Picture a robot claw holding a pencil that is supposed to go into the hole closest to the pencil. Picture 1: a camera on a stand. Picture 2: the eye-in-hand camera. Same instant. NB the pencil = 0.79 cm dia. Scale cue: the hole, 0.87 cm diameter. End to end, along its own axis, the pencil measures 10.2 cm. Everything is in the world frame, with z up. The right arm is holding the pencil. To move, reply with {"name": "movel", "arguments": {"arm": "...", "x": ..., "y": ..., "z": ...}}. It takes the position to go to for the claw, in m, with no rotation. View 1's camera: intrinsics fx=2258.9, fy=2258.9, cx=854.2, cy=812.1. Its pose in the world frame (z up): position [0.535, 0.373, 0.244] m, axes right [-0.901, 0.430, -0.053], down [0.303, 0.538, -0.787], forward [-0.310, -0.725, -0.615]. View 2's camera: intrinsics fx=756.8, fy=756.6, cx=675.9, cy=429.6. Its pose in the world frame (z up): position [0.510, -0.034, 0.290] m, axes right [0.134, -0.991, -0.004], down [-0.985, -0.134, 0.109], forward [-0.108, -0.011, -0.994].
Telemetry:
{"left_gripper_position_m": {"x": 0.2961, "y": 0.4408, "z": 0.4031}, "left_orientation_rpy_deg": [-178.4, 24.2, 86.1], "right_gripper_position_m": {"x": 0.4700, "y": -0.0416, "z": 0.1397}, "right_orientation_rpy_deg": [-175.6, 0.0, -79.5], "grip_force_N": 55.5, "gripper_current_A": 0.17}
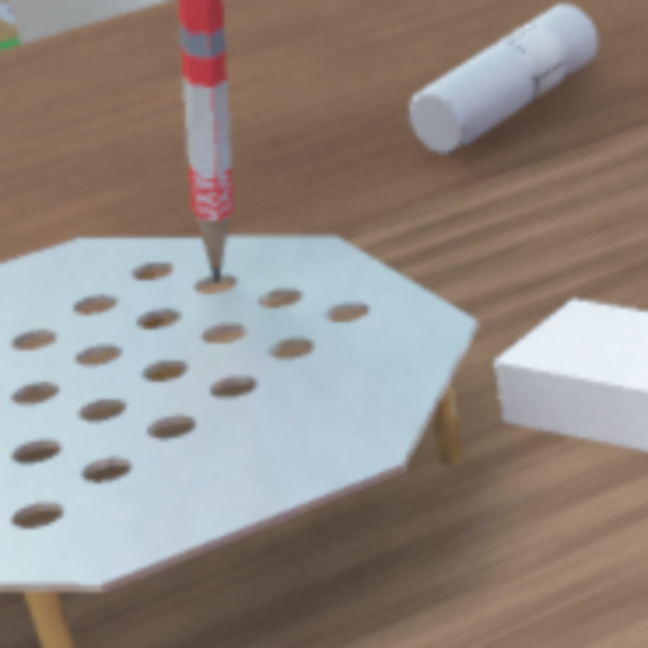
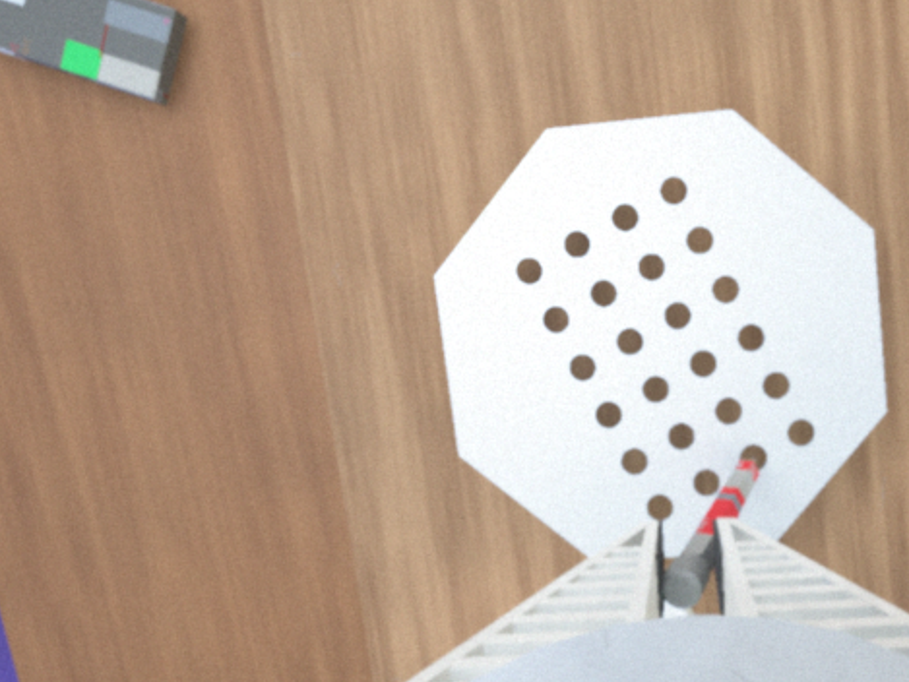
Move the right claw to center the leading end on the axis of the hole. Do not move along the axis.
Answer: {"name": "movel", "arguments": {"arm": "right", "x": 0.4703, "y": -0.0416, "z": 0.1397}}
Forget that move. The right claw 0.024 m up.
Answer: {"name": "movel", "arguments": {"arm": "right", "x": 0.4700, "y": -0.0416, "z": 0.1637}}
